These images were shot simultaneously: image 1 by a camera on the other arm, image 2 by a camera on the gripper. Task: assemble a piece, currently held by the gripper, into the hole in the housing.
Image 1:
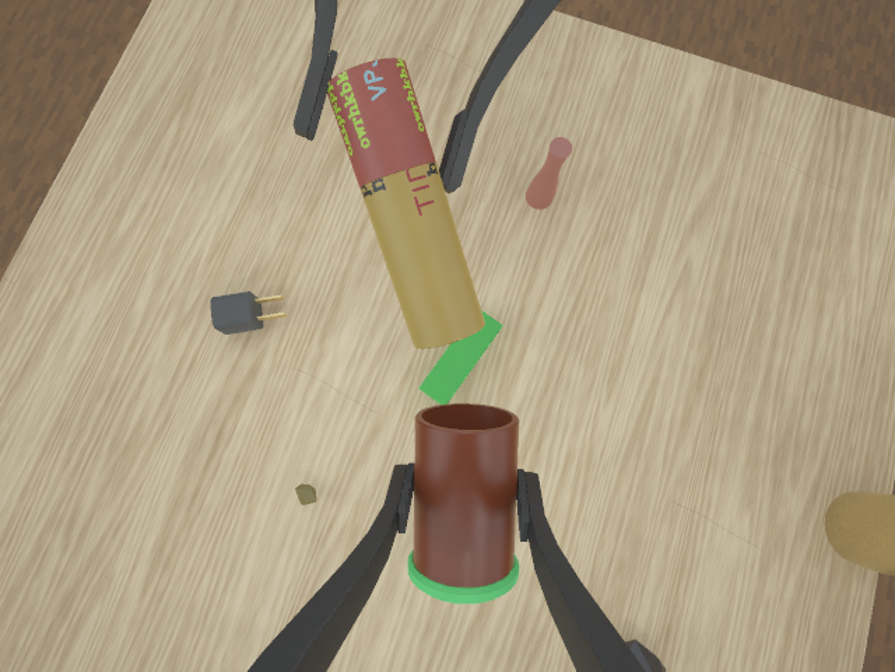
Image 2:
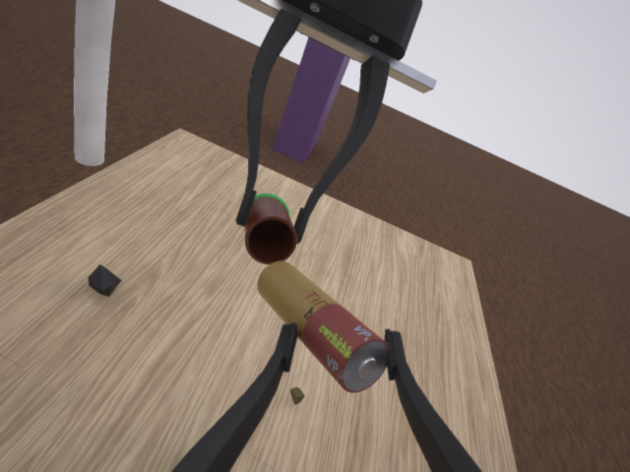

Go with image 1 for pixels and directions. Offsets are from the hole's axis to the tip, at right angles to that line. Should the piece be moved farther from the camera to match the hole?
No
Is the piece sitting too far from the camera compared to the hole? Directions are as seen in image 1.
Yes
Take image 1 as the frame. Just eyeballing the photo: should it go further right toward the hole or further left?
It should go further right.
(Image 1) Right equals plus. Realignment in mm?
5.2 mm
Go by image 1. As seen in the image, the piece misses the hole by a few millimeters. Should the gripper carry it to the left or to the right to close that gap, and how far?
To the right, 5.2 mm
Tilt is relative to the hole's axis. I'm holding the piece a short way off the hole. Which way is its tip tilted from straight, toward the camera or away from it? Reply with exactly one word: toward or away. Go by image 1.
away
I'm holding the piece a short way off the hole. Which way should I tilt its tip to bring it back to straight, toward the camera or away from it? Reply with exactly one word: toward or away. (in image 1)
toward
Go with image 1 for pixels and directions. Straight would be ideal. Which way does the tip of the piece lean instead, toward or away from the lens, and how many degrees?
Away from the lens, 7°
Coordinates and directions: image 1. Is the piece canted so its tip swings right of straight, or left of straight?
Right
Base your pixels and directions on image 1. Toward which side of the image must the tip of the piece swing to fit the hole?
Left
